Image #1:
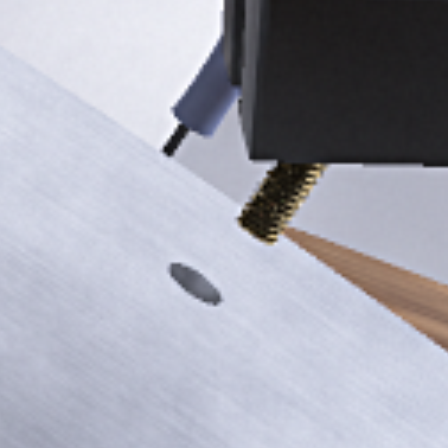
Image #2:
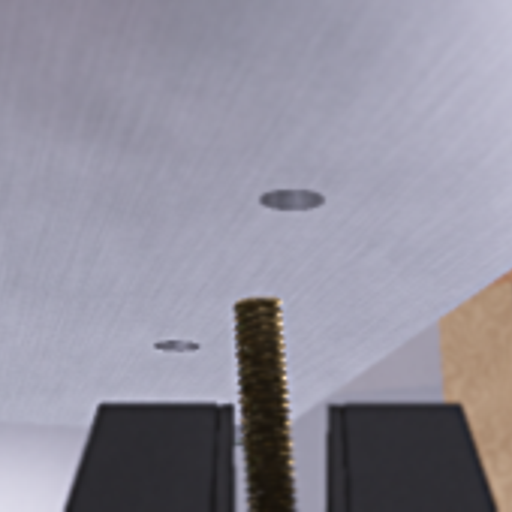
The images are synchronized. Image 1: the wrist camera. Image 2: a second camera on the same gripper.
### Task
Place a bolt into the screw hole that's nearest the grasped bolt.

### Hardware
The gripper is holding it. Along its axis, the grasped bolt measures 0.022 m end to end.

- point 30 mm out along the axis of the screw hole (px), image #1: (400, 3)
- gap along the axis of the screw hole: 7.8 mm
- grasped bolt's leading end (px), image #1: (254, 232)
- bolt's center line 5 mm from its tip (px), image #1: (288, 183)
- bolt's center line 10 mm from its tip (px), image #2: (267, 446)
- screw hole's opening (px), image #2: (292, 200)
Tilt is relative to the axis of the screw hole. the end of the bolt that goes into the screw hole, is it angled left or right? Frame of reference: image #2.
left
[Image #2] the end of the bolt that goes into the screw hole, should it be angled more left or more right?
right
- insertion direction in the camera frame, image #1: [-0.52, 0.69, 0.50]
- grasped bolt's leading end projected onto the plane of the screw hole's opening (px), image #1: (203, 302)
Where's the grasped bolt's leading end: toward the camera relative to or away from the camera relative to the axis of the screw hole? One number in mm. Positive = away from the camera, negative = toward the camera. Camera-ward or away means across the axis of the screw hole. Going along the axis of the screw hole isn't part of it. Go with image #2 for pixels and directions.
0.6
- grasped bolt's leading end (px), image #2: (257, 302)
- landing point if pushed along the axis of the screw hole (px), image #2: (258, 202)
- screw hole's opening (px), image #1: (195, 283)
